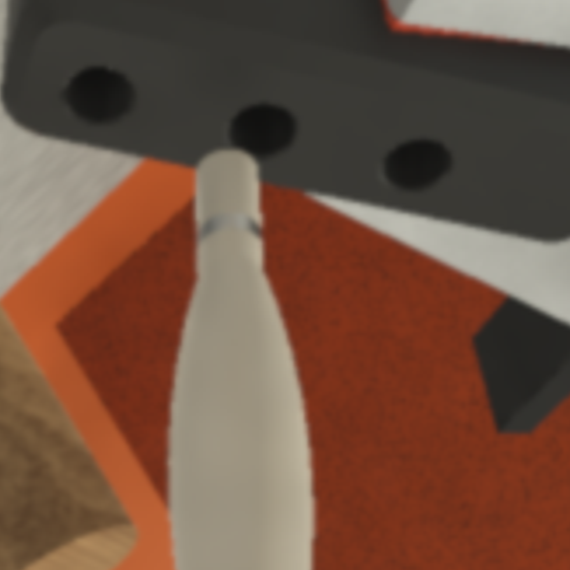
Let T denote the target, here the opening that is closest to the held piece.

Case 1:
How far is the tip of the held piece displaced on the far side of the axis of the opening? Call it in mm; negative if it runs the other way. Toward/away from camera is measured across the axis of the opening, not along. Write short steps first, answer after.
Tip at (226, 171), opening at (261, 132)
Gap along the axis ≈ 6.2 mm
Pushed straight in, it lands at (226, 115)
Its miss has a component of 19.2 px nearer to the camera
Scale that way ≈ 8.74 px/mm
Offset = 19.2 / 8.74 = 2.2 mm
Final answer: -2.2

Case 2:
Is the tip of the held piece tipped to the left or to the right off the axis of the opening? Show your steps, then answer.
Tip at (226, 171)
30 mm back along its center line: (239, 475)
If it were straight, that would be at (225, 474)
The difference has a component of 13.4 px to the right
At about 12.94 px/mm, that's 13.4 / 12.94 = 1.0 mm
Its rear end leans asin(1.0 / 30) = 2° that way, so its tip points to the left
Final answer: Left

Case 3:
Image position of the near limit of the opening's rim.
(261, 106)

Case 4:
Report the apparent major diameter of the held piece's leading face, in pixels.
62

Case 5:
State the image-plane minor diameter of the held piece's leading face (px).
44

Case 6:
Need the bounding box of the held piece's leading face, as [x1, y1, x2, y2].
[195, 148, 257, 193]

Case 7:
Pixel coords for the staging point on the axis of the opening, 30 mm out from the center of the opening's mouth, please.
(264, 421)

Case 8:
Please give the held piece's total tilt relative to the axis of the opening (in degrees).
2
